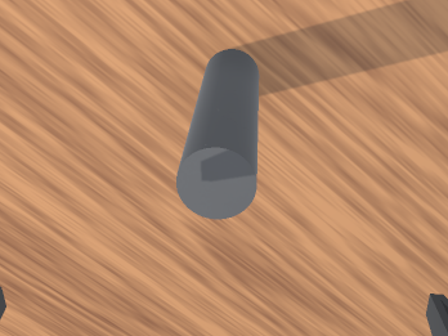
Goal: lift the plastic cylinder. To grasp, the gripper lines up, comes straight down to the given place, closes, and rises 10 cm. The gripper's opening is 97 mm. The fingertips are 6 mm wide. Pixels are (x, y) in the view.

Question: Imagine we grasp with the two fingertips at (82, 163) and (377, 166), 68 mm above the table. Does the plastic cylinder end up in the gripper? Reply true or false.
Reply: true
